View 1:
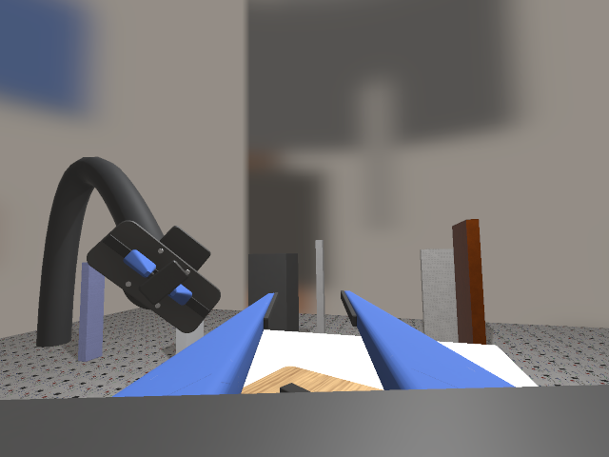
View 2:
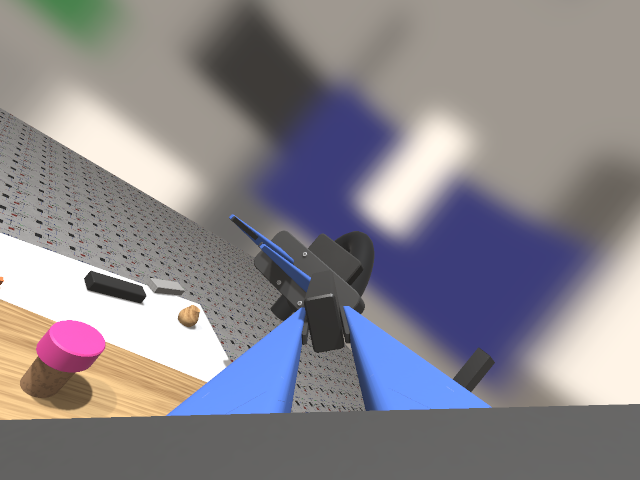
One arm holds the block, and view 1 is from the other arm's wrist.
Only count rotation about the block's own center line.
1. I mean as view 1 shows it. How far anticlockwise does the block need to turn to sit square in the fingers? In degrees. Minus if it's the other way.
9

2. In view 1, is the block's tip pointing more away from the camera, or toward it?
toward

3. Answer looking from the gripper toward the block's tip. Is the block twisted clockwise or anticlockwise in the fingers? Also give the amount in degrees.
anticlockwise, 9°
